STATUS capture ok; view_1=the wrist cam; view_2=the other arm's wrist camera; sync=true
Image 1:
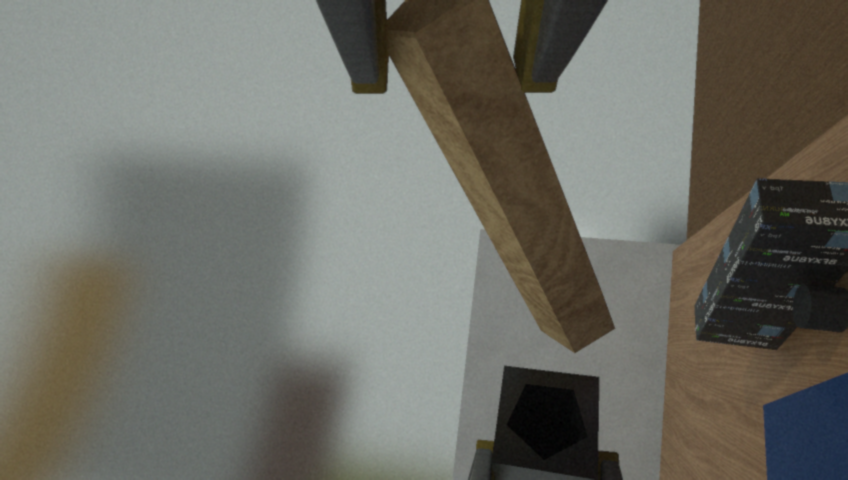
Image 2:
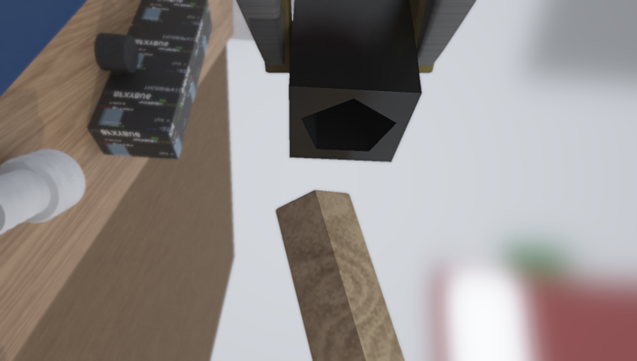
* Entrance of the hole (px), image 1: (547,418)
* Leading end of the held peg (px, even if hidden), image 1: (578,320)
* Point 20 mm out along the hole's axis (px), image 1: (546,387)
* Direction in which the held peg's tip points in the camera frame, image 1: [0.44, 0.65, 0.62]
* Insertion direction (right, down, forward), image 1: [0.18, 0.63, 0.76]
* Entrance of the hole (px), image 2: (347,129)
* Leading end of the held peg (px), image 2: (311,204)
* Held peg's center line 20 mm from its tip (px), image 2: (331,273)
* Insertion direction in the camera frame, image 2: [0.02, -0.89, 0.46]
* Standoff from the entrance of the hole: 7.2 mm
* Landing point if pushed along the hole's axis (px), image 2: (312,181)
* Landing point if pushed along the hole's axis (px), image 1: (577,333)
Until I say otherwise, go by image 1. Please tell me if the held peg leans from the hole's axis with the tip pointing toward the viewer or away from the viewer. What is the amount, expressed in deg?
3 degrees toward
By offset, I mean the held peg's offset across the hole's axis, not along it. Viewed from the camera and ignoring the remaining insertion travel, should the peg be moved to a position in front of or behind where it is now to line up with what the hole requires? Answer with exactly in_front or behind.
in_front
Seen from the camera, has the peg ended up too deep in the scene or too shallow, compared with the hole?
Too deep
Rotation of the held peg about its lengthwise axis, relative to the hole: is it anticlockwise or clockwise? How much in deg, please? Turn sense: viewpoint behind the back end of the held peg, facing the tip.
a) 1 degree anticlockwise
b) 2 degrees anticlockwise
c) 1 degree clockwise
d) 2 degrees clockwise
d
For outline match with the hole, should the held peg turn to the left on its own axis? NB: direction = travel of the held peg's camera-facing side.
No
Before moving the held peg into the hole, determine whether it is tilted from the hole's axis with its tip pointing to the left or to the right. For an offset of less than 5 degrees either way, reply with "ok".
Right
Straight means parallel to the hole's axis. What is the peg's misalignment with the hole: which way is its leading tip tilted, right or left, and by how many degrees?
Right, 17 degrees
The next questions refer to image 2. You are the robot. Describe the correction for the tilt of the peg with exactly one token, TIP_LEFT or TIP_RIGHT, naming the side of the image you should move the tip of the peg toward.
TIP_RIGHT
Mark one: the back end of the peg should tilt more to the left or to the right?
left
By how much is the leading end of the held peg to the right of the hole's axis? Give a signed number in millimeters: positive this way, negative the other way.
-9.0
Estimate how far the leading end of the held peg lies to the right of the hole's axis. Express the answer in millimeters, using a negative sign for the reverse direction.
-9.0
